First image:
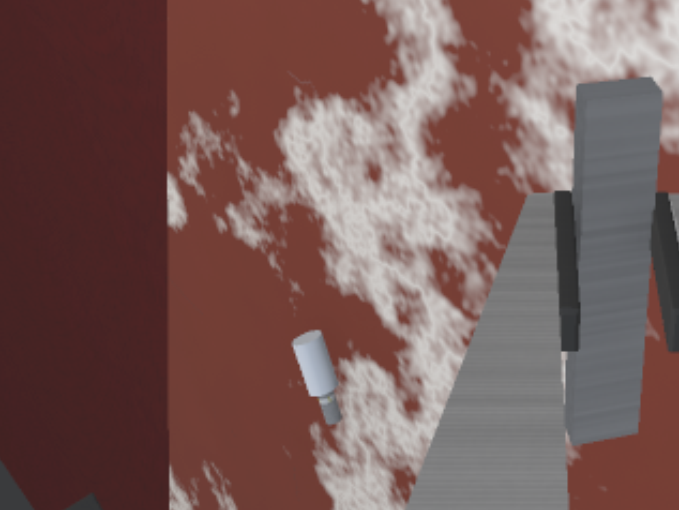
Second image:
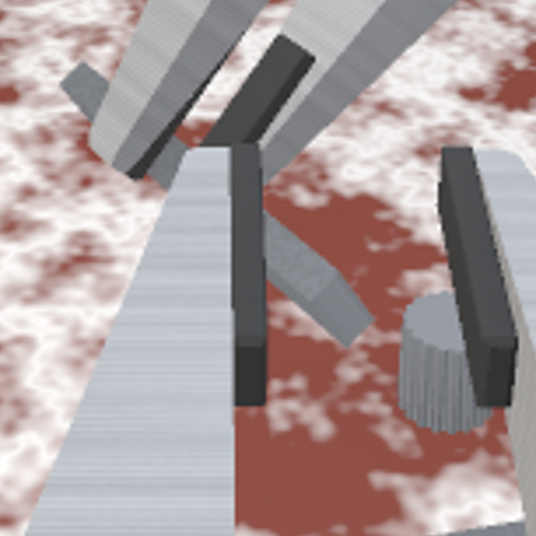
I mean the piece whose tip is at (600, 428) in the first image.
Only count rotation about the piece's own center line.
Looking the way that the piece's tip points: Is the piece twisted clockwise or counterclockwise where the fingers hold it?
counterclockwise
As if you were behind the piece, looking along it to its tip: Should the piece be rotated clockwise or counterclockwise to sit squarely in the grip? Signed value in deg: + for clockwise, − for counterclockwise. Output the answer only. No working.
+14
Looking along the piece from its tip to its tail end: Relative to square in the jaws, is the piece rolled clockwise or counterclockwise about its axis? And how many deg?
clockwise, 14°
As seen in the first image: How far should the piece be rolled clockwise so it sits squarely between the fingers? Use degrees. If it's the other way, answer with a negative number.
+14
